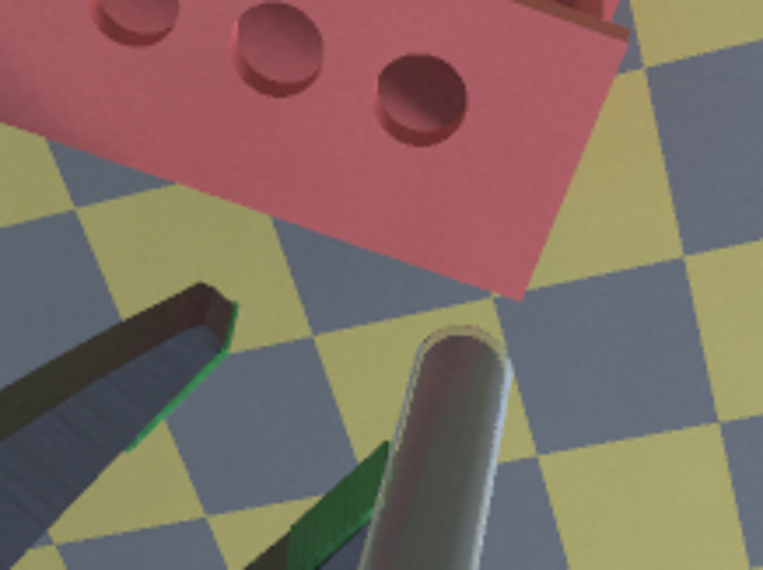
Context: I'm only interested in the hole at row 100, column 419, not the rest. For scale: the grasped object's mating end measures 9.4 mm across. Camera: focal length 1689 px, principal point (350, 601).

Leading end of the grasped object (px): (464, 363)
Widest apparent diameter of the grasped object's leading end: 89 px
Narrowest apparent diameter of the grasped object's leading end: 76 px
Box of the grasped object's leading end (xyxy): [420, 324, 508, 401]
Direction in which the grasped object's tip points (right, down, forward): [0.17, -0.62, 0.76]
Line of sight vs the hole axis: 22°
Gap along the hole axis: 44 mm
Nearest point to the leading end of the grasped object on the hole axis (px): (368, 277)
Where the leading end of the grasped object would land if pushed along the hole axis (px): (497, 176)
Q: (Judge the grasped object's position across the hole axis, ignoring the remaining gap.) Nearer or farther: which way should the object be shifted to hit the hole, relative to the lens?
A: Nearer
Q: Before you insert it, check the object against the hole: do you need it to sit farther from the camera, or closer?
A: Closer
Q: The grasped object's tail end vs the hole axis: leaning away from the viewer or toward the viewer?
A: Away
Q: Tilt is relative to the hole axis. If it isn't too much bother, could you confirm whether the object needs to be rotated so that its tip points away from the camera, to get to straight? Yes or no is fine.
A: Yes
